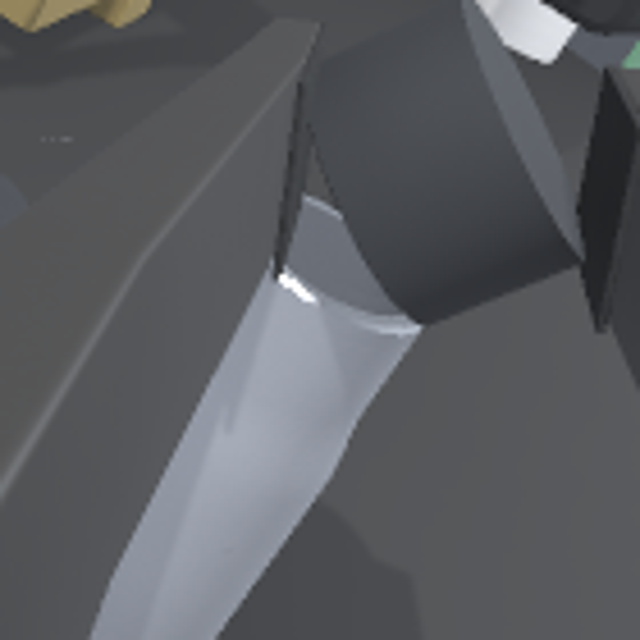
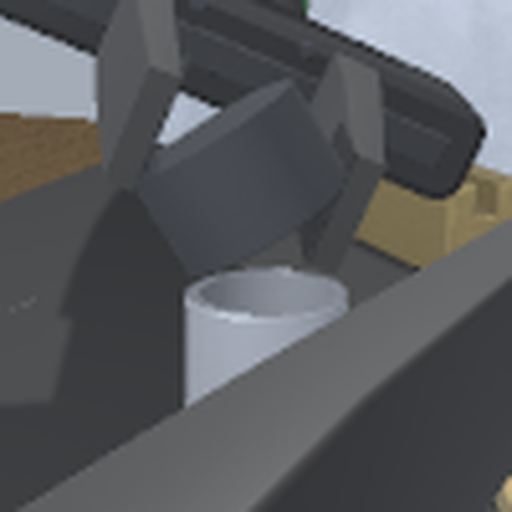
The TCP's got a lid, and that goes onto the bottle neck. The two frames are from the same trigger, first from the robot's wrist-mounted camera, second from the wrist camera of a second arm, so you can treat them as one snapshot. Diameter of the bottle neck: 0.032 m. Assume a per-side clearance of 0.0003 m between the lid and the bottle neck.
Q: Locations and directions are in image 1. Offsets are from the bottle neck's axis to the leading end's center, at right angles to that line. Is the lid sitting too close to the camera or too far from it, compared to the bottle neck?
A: Too close
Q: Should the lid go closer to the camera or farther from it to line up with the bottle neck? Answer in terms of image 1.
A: Farther
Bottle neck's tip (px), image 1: (330, 252)
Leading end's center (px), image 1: (371, 193)
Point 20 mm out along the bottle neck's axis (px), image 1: (408, 134)
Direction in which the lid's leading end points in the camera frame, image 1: [-0.86, 0.41, 0.30]
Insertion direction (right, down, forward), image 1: [-0.49, 0.80, 0.34]
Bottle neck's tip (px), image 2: (267, 291)
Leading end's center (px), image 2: (268, 223)
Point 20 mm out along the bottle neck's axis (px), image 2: (267, 190)
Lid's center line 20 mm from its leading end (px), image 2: (215, 137)
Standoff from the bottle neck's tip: 12 mm
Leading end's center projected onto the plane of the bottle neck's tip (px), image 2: (268, 283)
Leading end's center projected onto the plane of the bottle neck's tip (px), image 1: (323, 265)
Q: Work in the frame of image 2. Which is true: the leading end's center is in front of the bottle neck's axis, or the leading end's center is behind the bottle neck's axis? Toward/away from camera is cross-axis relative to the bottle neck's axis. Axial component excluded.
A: Behind
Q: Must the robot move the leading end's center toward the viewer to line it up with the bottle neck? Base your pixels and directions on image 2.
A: Yes
